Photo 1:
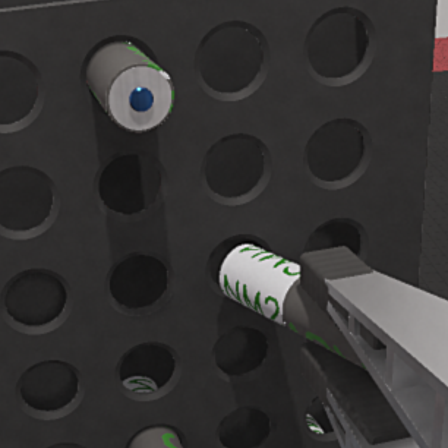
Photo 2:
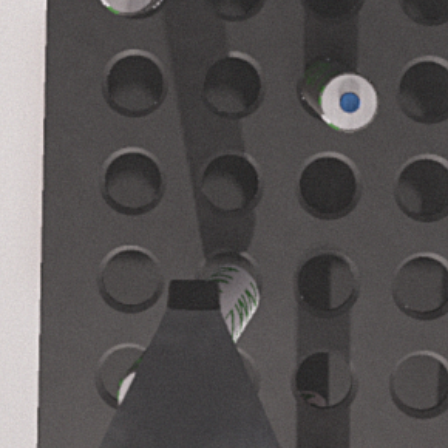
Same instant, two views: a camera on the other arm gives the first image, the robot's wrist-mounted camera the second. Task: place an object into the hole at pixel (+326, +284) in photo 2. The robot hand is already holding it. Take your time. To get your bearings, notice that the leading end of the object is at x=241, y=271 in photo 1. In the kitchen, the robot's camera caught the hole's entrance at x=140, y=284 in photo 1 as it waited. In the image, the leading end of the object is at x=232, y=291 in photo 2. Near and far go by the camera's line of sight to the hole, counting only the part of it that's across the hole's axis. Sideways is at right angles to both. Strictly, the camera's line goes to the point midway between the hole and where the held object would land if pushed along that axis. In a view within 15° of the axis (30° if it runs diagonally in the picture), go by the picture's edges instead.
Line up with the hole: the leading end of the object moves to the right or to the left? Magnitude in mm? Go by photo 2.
24.5 mm right

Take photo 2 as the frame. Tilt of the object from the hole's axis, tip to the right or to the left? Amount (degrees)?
21.0° right

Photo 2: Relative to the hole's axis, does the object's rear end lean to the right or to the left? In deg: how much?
21.0° left
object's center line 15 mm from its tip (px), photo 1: x=281, y=290
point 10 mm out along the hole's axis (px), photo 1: x=148, y=302
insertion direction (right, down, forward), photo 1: [-0.20, -0.40, 0.90]
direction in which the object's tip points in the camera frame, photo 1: [-0.54, -0.29, 0.79]
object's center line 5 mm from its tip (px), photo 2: x=226, y=299
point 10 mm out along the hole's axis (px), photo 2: x=334, y=302
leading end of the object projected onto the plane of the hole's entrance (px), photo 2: x=232, y=284
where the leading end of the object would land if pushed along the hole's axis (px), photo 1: x=236, y=264
